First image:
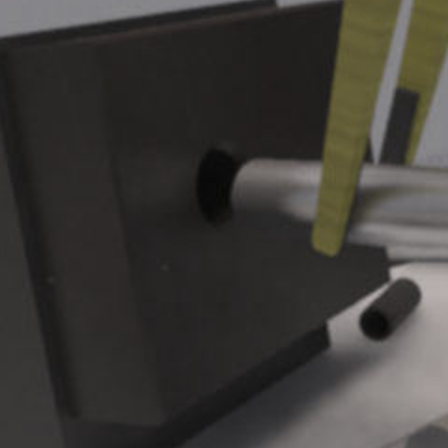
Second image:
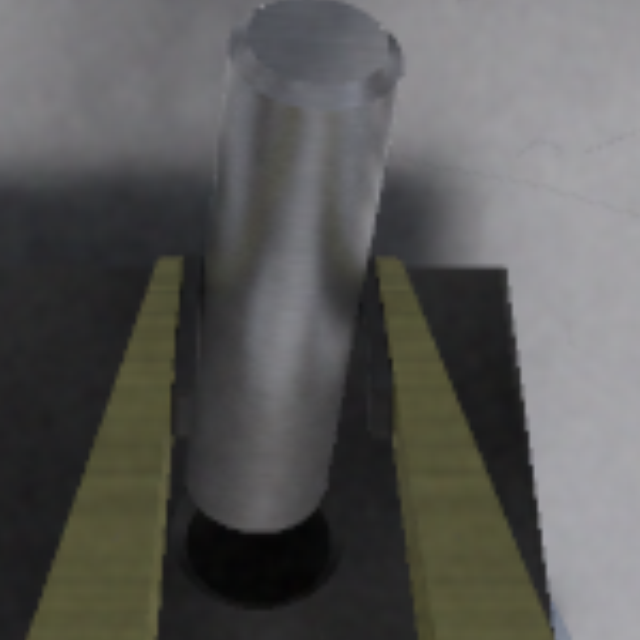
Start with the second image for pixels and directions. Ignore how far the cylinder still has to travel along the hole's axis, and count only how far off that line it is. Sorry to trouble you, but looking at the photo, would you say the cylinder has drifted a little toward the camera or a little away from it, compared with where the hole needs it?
away
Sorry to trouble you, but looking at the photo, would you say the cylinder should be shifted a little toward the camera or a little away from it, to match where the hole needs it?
toward
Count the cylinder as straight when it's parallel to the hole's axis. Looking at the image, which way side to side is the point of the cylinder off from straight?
Left
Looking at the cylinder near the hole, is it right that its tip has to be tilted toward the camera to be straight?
No
